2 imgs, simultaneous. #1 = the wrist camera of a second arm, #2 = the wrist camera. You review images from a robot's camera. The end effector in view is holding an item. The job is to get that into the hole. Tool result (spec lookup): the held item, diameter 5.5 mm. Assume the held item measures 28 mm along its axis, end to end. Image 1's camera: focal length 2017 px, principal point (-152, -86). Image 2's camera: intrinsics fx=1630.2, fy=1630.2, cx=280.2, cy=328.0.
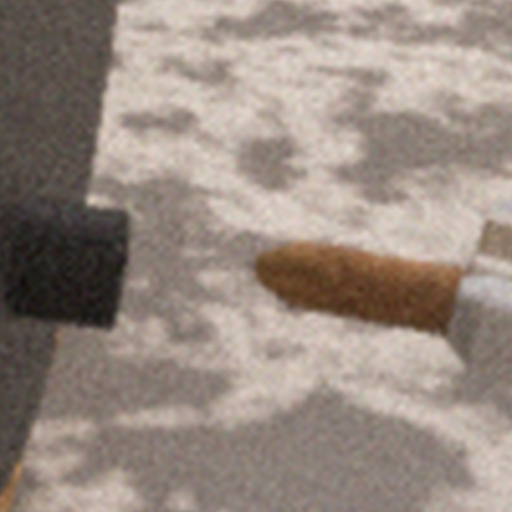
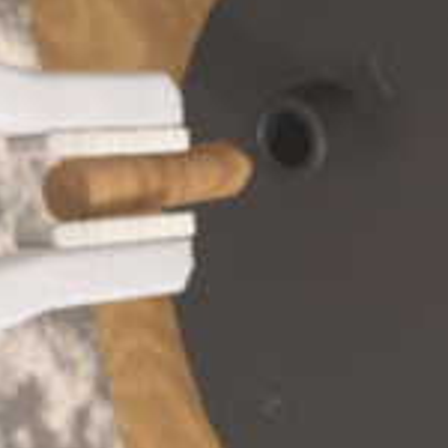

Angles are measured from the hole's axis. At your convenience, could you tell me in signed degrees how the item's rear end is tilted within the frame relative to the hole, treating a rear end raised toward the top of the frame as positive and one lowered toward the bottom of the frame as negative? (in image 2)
+7°

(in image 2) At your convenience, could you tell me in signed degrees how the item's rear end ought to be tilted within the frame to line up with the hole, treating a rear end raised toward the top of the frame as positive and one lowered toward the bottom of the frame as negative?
-7°

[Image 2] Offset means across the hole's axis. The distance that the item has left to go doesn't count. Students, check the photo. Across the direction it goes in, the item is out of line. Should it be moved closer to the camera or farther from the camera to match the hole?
Farther

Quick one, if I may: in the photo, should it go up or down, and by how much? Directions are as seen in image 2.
Up, 1 mm

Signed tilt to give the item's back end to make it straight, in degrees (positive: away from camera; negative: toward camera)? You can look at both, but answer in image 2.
+4°

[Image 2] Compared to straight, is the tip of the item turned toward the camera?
No

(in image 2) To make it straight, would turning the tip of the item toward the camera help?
Yes
